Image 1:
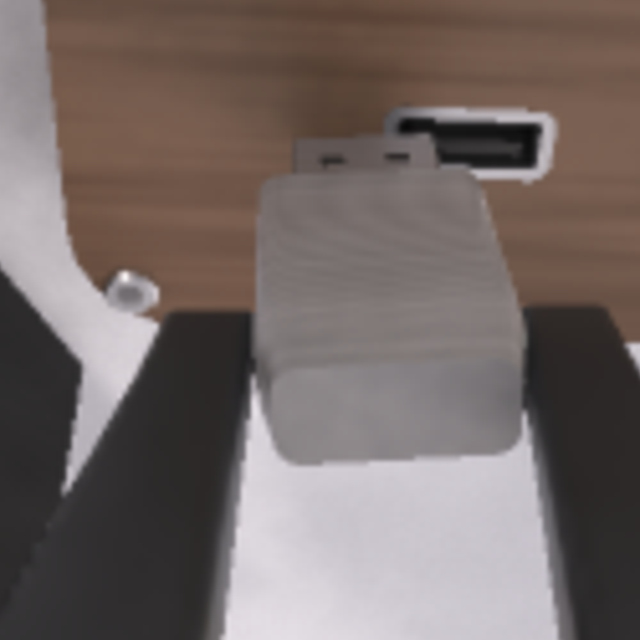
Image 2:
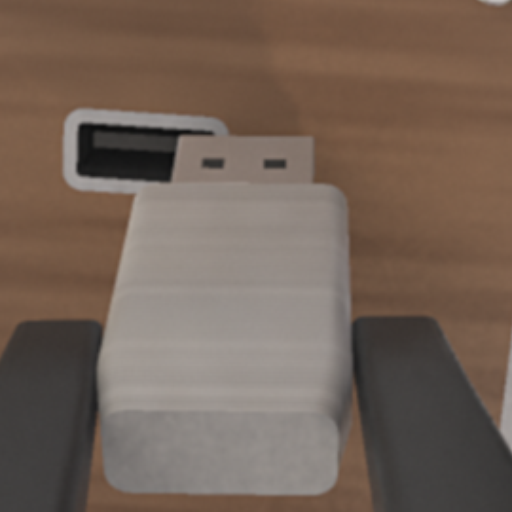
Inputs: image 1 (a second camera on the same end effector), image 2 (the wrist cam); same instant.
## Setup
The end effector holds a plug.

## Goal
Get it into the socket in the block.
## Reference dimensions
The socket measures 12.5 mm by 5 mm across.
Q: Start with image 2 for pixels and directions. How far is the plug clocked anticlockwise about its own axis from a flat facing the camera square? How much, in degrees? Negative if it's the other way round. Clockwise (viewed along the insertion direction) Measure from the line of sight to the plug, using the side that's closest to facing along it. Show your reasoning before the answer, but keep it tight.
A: Across its tip, its midline runs from (180, 157) to (314, 158)
Square to the camera, that would run from (180, 151) to (313, 164)
So it's rolled about 6° anticlockwise
Answer: 6

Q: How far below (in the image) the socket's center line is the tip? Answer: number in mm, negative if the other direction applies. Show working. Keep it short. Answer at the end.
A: Tip at (247, 157), socket at (145, 154)
Gap along the axis ≈ 2.1 mm
Pushed straight in, it lands at (247, 153)
Its miss has a component of 0.1 px toward the top of the picture
Scale that way ≈ 10.99 px/mm
Offset = 0.1 / 10.99 = 0.0 mm
Answer: 0.0

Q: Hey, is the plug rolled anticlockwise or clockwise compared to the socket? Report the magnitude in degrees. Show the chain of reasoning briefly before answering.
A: Across its tip, its midline runs from (180, 157) to (314, 158)
Matched to the socket, that would run from (180, 153) to (314, 162)
So it's rolled about 4° anticlockwise
Answer: Anticlockwise, 4°

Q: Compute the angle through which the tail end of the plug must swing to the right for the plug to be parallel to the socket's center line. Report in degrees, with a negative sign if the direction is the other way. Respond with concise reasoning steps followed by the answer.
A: Tip at (247, 157)
30 mm back along its center line: (230, 341)
If it were straight, that would be at (246, 231)
The difference has a component of 16.5 px to the left
At about 14.06 px/mm, that's 16.5 / 14.06 = 1.2 mm
Its tail end leans asin(1.2 / 30) = 2° that way, so its tip points to the right
Answer: 2

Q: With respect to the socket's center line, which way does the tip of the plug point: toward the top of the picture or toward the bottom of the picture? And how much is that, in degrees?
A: Up, 16°

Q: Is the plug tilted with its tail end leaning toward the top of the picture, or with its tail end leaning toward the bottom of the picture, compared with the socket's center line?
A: Down
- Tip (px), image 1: (362, 160)
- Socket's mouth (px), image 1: (468, 143)
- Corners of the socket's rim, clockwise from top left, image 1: (398, 117), (543, 123), (535, 169), (394, 164)
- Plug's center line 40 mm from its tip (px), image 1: (394, 387)
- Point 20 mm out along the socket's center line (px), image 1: (484, 298)
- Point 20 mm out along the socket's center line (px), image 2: (128, 197)
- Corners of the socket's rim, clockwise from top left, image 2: (77, 121), (216, 131), (212, 185), (75, 176)
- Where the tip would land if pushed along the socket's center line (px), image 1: (362, 145)
